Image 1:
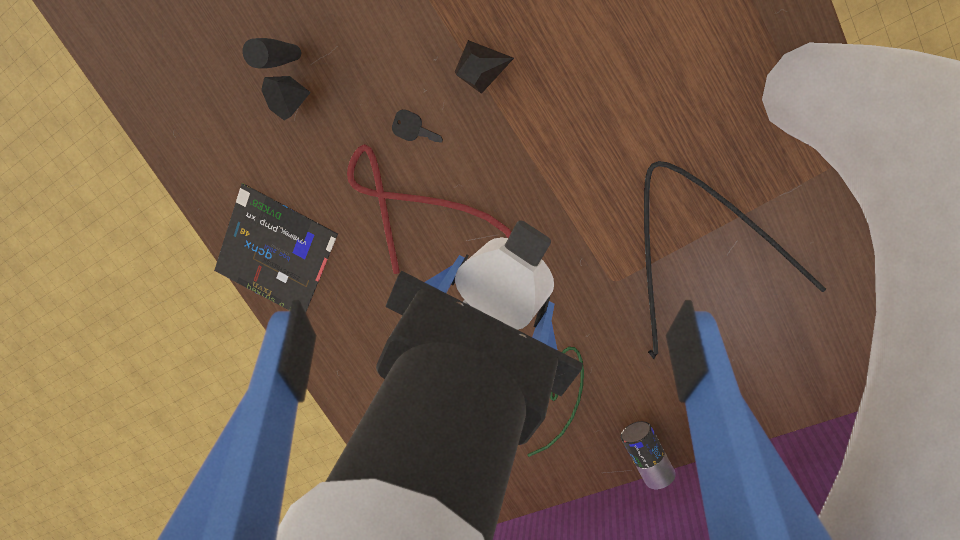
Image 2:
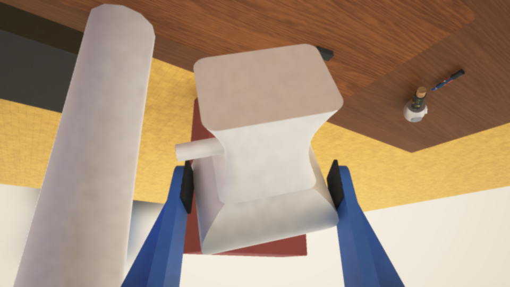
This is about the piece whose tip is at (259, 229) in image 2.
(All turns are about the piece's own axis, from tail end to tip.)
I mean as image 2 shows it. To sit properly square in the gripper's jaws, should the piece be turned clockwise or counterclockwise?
Clockwise
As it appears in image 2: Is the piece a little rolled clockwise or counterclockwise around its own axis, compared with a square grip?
Counterclockwise
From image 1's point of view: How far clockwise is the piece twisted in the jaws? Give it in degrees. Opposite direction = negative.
12.2
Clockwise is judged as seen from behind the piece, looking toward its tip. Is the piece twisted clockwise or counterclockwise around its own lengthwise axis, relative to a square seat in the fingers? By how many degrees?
Counterclockwise, 12.2°
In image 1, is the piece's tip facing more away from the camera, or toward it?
Toward
